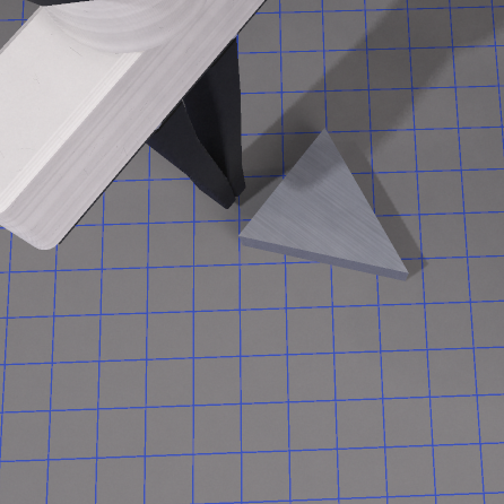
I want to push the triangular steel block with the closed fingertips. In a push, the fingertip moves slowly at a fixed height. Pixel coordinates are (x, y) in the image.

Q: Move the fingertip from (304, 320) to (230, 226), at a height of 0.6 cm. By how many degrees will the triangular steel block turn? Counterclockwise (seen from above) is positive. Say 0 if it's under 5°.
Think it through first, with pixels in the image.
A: In the image, it goes mostly up.
The center of mass is at (324, 216).
The push's line passes left of the center of mass.
Pushing up, left of the center of mass, turns it clockwise.
Answer: -17
